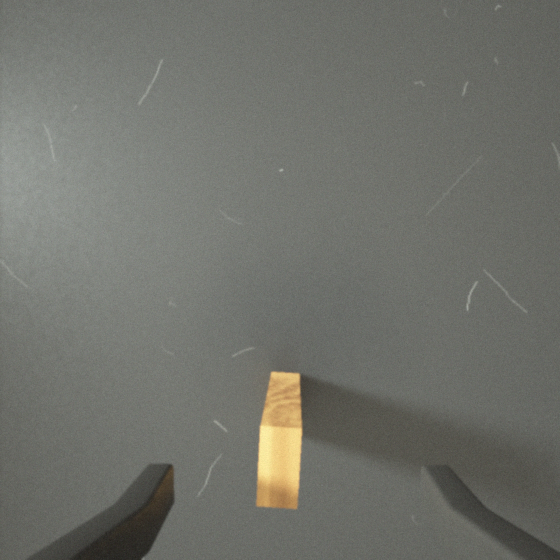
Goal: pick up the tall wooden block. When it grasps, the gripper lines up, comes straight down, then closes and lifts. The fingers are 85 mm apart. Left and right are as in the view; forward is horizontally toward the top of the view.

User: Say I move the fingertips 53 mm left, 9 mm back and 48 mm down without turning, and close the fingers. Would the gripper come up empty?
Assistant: Yes.

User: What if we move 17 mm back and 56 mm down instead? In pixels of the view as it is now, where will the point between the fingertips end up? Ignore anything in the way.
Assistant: (295, 459)

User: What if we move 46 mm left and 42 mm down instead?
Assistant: (192, 434)

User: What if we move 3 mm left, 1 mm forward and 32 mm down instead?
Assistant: (289, 443)

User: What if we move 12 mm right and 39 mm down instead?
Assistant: (323, 439)

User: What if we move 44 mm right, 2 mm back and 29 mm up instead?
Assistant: (456, 549)

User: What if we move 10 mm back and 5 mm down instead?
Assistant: (296, 505)
